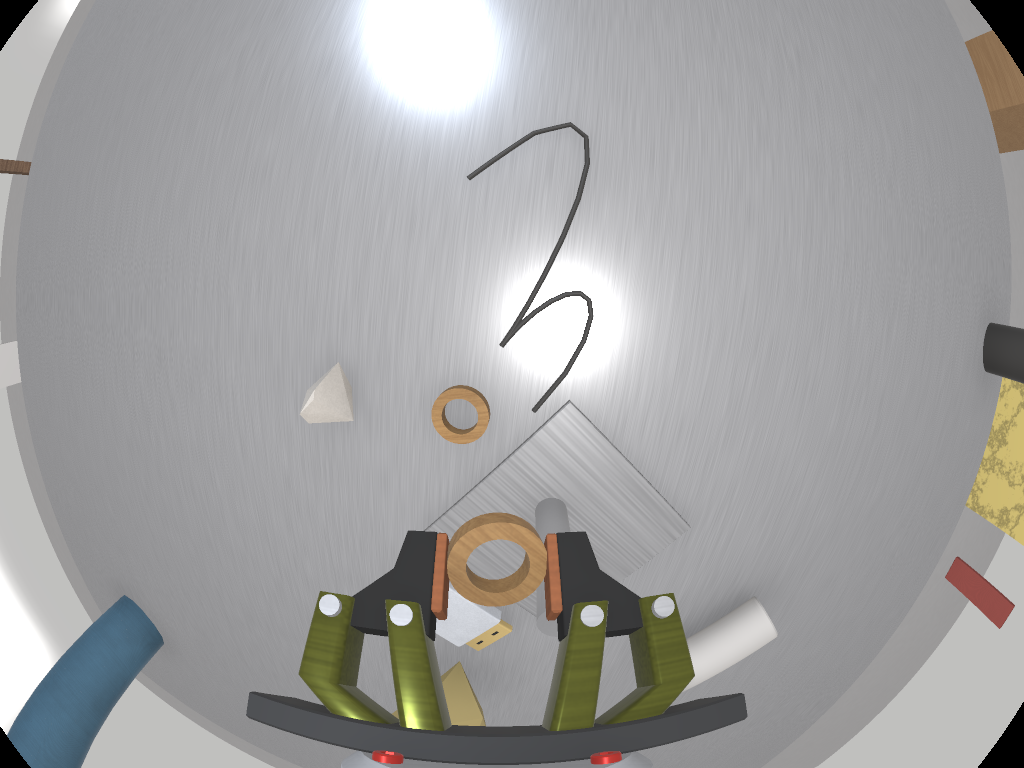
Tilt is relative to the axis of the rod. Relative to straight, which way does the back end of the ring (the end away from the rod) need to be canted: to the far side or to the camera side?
Far side

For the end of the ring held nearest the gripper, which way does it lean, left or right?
right

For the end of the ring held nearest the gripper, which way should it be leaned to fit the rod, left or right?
left

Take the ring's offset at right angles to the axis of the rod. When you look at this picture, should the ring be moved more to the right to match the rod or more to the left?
right

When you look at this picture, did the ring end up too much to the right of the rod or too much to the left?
left

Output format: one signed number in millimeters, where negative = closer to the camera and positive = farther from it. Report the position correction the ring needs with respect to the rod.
28.8

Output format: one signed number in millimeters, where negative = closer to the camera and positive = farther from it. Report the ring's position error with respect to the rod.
-28.8
